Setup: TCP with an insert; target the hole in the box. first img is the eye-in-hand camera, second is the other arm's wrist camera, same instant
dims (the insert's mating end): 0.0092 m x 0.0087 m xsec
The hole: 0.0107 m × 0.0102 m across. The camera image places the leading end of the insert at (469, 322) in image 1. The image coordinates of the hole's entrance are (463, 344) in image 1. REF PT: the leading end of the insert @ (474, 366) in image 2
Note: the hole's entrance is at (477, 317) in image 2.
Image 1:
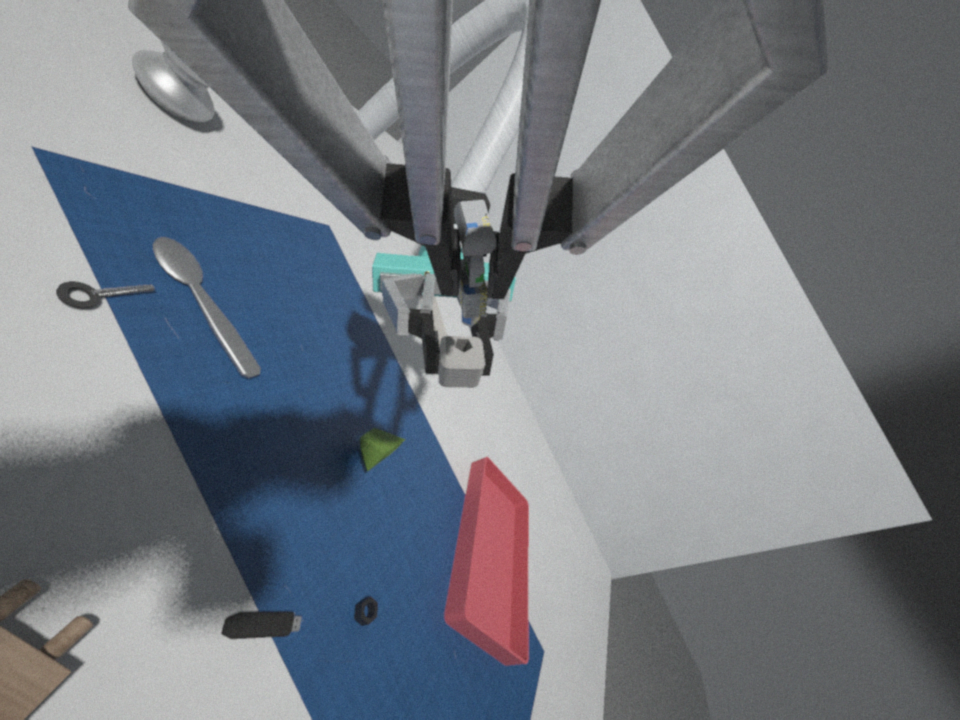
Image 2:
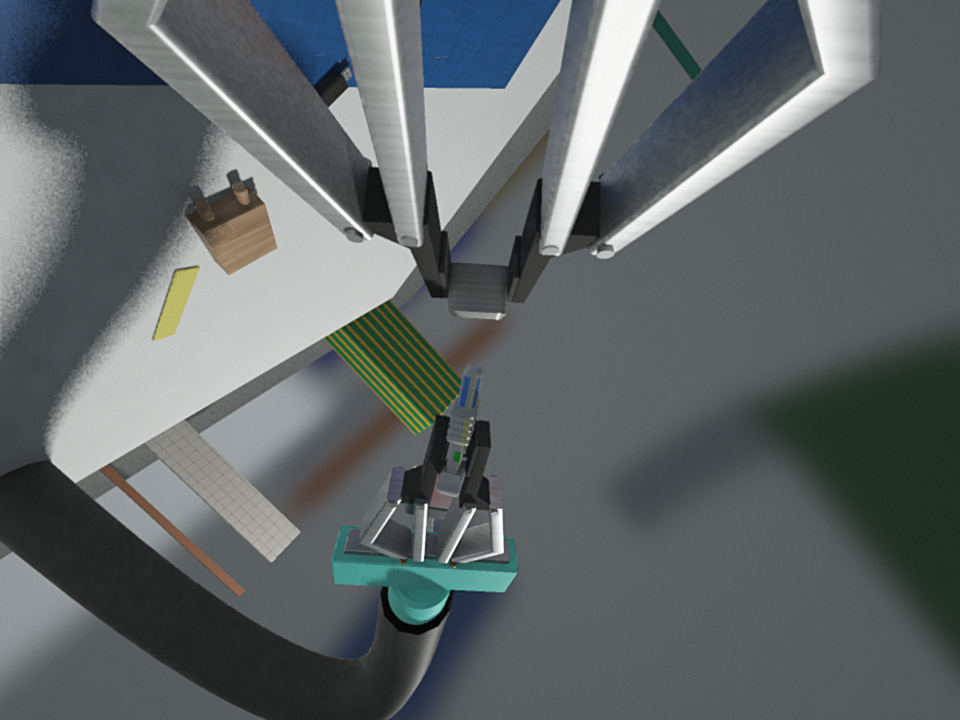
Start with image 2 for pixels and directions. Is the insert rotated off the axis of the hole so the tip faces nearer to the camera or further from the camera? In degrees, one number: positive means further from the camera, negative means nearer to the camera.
-9
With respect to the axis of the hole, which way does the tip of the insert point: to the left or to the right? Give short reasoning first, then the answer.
Tip at (474, 366)
50 mm back along its center line: (455, 459)
If it were straight, that would be at (468, 470)
The difference has a component of 13.6 px to the left
At about 2.07 px/mm, that's 13.6 / 2.07 = 6.6 mm
Its rear end leans asin(6.6 / 50) = 8° that way, so its tip points to the right
Answer: right
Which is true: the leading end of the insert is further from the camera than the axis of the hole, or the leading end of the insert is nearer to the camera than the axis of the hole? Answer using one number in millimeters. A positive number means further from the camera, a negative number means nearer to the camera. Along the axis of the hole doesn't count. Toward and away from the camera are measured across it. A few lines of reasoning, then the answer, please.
Image 2: tip at (474, 366), hole at (477, 317)
Image 1: tip at (469, 322), hole at (463, 344)
Let g be the gap along the axis, d the offset away from image 2's camera, and s the offset to the right in image 2
s ≈ -0.1 mm
In image 2 it looks 21.7 mm out along the axis: 1.0 g - 0.04 d = 21.7
In image 1 it looks 11.9 mm out along the axis: 0.66 g - 0.74 d + 0.17 s = 11.9
Solving: g = 21.8 mm, d = 3.4 mm
Answer: 3.4
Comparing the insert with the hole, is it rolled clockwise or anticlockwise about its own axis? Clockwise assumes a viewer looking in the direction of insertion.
anticlockwise
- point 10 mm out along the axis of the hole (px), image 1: (466, 333)
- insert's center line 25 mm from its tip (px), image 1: (471, 290)
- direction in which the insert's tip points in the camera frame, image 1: [-0.06, 0.46, 0.88]
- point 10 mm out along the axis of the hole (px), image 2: (476, 340)
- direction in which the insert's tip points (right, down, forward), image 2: [0.19, -0.93, -0.32]
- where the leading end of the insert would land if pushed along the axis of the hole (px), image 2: (477, 317)
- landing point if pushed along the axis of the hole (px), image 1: (463, 349)
